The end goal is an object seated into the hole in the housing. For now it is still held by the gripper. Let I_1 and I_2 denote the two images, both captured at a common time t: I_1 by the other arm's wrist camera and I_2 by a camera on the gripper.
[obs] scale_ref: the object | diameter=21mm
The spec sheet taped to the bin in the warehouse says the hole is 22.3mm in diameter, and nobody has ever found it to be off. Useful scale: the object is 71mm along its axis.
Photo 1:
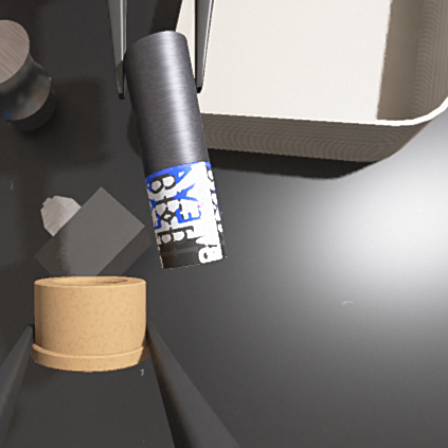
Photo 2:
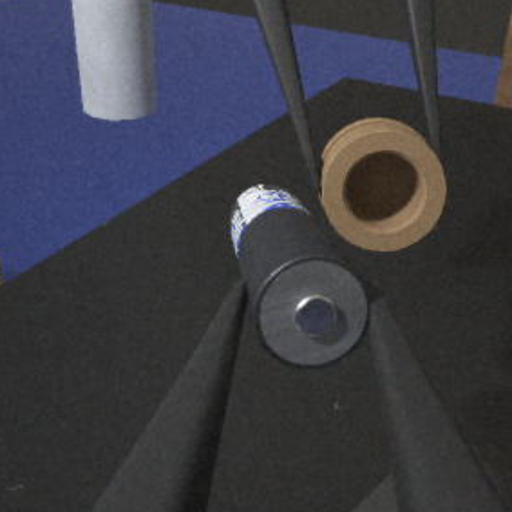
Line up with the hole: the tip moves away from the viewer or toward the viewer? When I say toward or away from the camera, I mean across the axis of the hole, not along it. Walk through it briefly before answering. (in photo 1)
Photo 1: tip at (193, 263), hole at (90, 280)
Photo 2: tip at (267, 220), hole at (384, 192)
Let g be the gap along the axis, d the offset away from photo 1's camera, and s the offset to the right in photo 1
s ≈ 34.0 mm
In photo 1 it looks 5.5 mm out along the axis: 1.0 g + 0.09 d - 0.01 s = 5.5
In photo 2 it looks -9.4 mm out along the axis: 0.23 g + 0.87 d - 0.44 s = -9.4
Solving: g = 5.4 mm, d = 5.0 mm
Answer: Toward
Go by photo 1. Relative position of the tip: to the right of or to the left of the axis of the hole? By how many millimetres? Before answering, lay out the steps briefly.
Tip at (193, 263), hole at (90, 280)
Gap along the axis ≈ 5.5 mm
Pushed straight in, it lands at (193, 279)
Its miss has a component of 103.6 px to the right
Scale that way ≈ 3.05 px/mm
Offset = 103.6 / 3.05 = 34.0 mm
Answer: 34.0 mm right
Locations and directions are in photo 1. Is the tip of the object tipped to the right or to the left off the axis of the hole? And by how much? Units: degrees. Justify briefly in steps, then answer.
Tip at (193, 263)
50 mm back along its center line: (165, 112)
If it were straight, that would be at (195, 108)
The difference has a component of 29.6 px to the left
At about 3.14 px/mm, that's 29.6 / 3.14 = 9.4 mm
Its rear end leans asin(9.4 / 50) = 11° that way, so its tip points to the right
Answer: 11° right
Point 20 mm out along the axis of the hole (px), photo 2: (393, 208)
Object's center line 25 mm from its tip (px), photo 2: (279, 244)
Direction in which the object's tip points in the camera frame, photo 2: [-0.20, -0.20, 0.96]
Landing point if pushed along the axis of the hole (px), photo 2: (268, 216)
